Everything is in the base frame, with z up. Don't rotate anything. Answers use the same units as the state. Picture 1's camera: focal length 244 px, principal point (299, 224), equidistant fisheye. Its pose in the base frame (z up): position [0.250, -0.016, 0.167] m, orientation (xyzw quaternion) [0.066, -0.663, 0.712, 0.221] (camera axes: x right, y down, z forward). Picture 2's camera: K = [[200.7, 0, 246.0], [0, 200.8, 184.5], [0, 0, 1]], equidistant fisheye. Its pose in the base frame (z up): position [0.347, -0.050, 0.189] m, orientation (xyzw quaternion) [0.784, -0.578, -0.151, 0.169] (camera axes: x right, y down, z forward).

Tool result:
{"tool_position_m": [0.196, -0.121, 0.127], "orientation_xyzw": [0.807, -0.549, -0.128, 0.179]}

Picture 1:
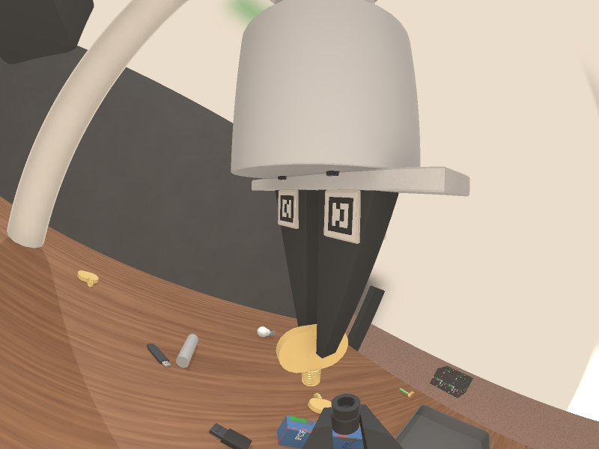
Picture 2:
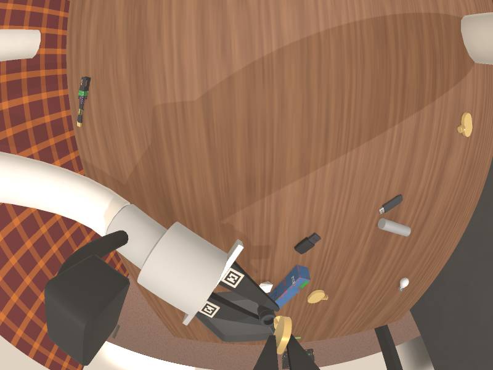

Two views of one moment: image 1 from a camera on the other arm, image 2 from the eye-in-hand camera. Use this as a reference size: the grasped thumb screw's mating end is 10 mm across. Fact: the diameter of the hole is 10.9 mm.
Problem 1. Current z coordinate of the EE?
0.127

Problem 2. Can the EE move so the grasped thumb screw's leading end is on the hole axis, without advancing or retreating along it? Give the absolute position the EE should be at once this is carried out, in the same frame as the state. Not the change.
[0.177, -0.123, 0.137]
